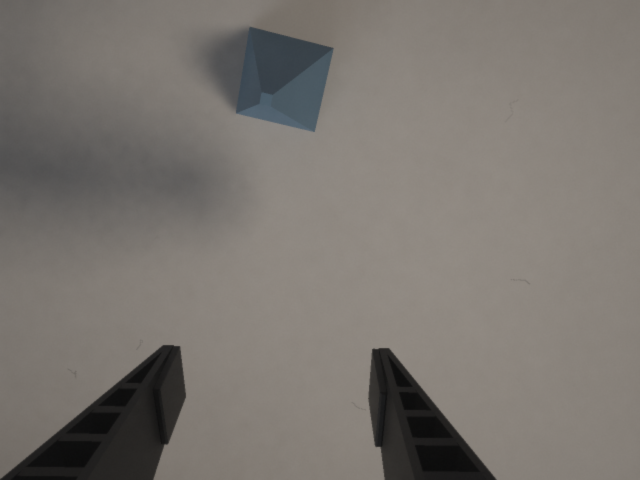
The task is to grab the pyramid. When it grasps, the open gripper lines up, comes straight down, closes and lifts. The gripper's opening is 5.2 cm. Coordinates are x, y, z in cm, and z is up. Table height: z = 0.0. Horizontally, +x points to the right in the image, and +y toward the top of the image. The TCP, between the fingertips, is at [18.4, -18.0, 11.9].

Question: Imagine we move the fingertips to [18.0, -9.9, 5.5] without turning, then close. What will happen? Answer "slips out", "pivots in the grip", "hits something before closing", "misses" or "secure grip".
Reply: secure grip

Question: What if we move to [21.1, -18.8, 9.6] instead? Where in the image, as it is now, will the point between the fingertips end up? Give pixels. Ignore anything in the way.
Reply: [363, 347]

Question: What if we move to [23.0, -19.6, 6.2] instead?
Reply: [402, 313]

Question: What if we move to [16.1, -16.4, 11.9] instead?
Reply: [185, 323]

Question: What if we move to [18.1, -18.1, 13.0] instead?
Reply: [261, 403]

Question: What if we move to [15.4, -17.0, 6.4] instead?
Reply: [209, 257]

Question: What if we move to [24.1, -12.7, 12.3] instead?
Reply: [519, 193]
